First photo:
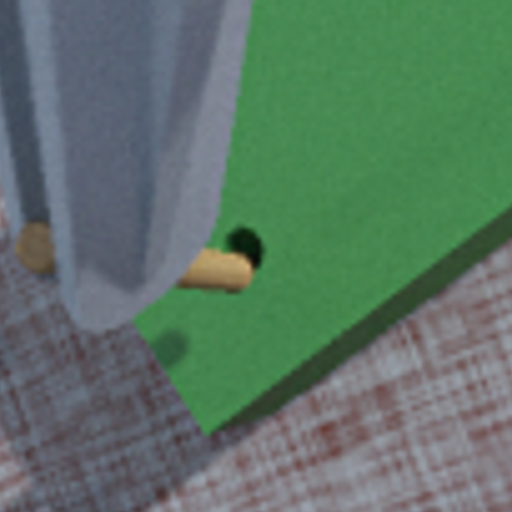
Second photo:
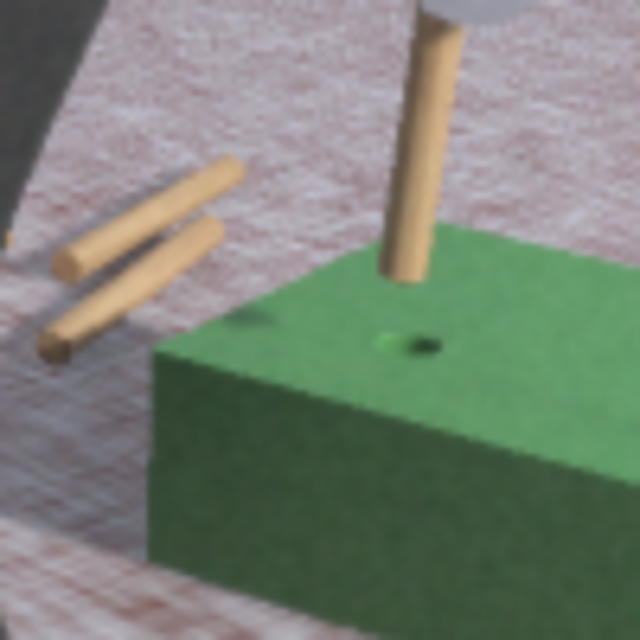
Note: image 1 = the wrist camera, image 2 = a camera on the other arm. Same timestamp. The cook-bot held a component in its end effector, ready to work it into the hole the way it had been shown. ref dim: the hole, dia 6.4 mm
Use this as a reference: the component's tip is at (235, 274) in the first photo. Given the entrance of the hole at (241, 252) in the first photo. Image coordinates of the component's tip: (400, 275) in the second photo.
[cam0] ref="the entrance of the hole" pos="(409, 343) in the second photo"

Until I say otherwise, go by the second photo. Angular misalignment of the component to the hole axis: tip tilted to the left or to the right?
left
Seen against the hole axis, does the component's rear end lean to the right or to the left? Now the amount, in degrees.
right, 6°
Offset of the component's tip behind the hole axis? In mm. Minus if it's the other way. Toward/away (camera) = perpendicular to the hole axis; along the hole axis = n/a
-4
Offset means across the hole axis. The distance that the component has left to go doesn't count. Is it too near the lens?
Yes
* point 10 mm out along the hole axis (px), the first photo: (208, 253)
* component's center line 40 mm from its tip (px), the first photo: (85, 252)
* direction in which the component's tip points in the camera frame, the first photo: [0.46, -0.05, 0.88]
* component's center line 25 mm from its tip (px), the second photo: (437, 37)
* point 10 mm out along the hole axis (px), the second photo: (413, 250)
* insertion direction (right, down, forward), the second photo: [-0.03, 0.97, 0.24]
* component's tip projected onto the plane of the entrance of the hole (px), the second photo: (396, 357)
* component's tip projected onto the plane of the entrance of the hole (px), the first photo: (263, 272)
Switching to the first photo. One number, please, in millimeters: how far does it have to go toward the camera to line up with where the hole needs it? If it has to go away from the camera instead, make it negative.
-3 mm
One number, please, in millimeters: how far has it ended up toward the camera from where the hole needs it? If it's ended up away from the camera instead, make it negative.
+3 mm
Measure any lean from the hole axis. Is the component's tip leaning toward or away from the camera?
It's leaning away from the camera.
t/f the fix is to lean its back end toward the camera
false
